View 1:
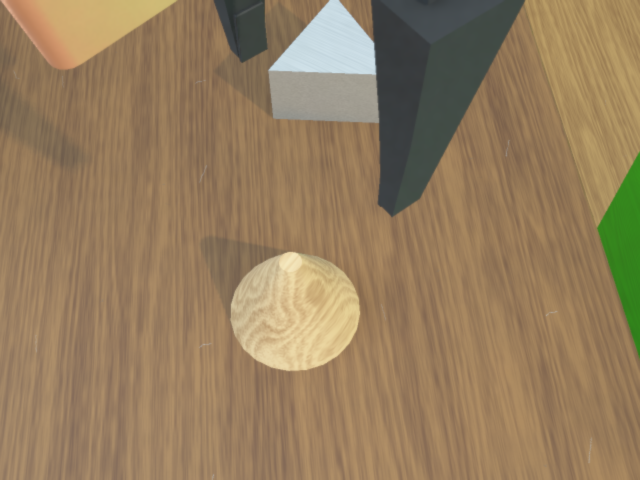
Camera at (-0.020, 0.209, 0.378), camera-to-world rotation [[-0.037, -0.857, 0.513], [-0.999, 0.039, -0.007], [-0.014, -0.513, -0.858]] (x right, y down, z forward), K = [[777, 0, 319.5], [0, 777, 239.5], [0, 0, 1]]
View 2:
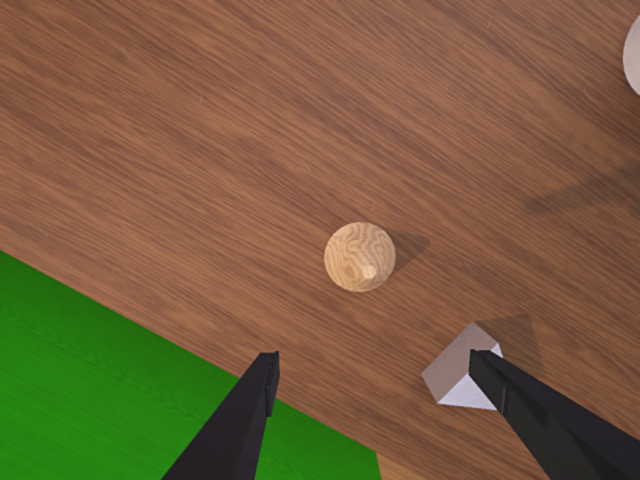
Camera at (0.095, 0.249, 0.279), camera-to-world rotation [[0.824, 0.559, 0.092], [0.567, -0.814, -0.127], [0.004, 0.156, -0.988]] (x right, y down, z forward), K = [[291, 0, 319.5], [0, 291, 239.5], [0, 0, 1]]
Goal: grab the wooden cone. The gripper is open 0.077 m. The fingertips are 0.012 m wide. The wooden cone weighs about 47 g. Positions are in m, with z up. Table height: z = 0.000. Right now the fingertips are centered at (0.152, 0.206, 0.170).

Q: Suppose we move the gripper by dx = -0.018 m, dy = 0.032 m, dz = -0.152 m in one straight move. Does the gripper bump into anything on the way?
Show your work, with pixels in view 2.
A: Path of the gripper's tip: (374, 362) to (347, 228)
Height above the table: 0.170 m to 0.017 m
Nothing is in the way.
Answer: No

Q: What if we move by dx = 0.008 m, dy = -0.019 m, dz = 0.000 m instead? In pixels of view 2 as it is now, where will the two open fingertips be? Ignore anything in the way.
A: (270, 407) and (455, 405)

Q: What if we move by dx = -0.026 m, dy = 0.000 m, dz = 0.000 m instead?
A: (225, 330) and (418, 328)

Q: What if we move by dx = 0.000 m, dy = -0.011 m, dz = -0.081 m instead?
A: (286, 308) and (398, 307)

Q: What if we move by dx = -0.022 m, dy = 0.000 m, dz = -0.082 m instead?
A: (268, 277) and (382, 276)
